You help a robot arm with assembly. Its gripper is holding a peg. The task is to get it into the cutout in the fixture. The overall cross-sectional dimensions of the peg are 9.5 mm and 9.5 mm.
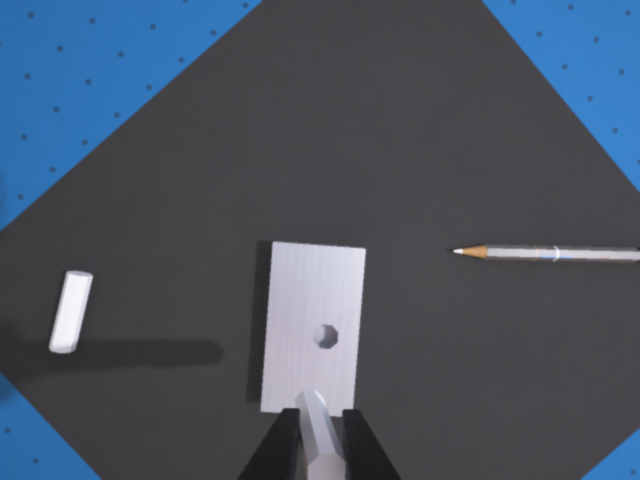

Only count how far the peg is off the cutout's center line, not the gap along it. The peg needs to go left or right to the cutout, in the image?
Right
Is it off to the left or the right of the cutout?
left
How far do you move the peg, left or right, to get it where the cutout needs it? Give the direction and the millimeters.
8.1 mm right
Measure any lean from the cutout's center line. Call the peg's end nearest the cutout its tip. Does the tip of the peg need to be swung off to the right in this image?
Yes.
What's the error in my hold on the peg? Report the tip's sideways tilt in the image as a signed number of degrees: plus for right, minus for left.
-7.5°
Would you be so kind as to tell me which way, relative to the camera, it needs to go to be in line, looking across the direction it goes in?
Toward the camera
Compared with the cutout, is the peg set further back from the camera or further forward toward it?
Further back
